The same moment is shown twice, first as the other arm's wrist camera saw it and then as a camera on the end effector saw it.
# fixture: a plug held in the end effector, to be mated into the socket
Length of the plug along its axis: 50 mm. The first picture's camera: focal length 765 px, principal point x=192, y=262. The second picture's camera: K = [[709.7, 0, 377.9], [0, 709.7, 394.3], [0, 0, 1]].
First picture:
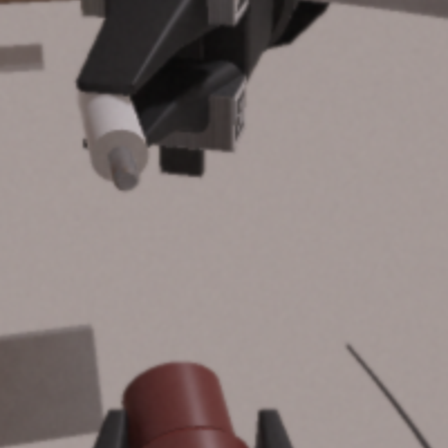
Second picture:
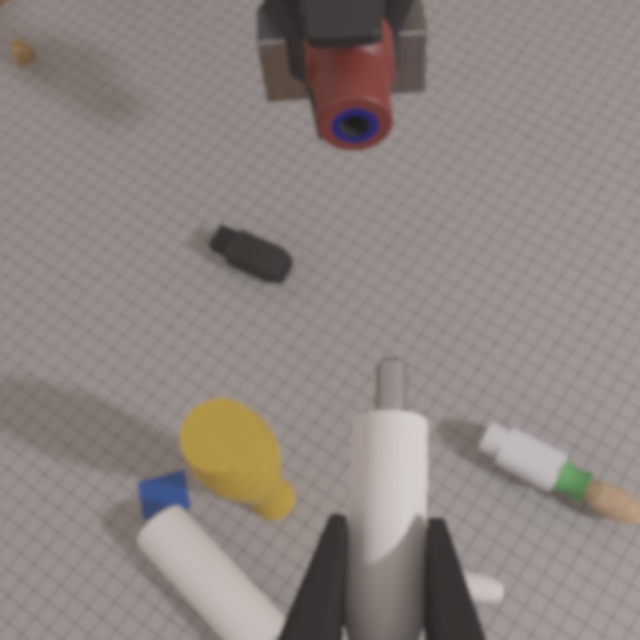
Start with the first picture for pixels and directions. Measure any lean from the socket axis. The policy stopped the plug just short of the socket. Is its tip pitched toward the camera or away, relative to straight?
Its tip is pitched toward the camera.
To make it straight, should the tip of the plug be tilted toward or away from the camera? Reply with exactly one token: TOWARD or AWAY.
AWAY
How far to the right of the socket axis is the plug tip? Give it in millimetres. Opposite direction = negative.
0
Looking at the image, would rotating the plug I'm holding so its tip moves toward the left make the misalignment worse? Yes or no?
No
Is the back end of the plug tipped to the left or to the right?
left
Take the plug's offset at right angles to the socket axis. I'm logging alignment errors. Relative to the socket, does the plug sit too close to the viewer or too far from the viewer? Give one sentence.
It sits too close to the viewer.
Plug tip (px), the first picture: x=127, y=181
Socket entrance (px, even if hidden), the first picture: x=171, y=393
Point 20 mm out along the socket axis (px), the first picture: x=151, y=302
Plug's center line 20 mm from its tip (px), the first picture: x=114, y=138
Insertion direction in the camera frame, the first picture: [0.19, 0.65, -0.73]
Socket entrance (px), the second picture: x=355, y=126
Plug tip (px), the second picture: x=392, y=361
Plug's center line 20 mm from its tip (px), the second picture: x=388, y=474
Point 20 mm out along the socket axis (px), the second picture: x=362, y=210
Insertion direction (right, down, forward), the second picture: [-0.08, -0.93, 0.36]
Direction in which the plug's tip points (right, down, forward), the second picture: [0.04, -0.94, 0.34]
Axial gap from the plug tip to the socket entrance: 52 mm
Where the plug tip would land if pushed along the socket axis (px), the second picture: x=370, y=124
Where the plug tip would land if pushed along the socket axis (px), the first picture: x=171, y=380
